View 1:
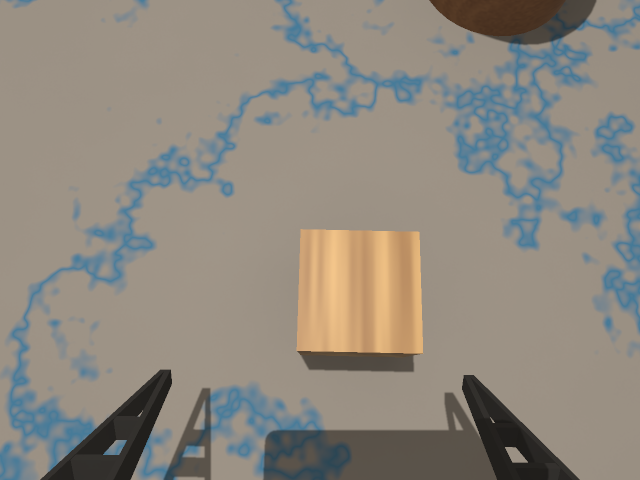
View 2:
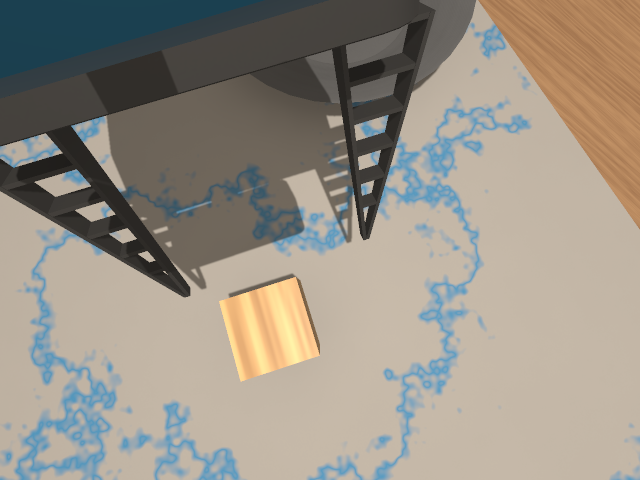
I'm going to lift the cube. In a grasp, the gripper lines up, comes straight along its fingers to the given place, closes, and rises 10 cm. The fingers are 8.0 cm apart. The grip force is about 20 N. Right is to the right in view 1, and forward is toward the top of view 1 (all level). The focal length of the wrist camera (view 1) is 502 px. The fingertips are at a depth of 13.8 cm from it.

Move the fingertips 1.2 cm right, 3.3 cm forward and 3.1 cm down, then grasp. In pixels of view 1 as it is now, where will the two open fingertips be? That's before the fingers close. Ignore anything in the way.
(238, 279) and (466, 283)

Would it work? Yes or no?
Yes

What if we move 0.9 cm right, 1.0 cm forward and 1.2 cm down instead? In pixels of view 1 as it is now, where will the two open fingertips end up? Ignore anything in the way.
(216, 343) and (479, 348)

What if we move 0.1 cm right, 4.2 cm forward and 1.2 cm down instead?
(194, 240) and (445, 245)
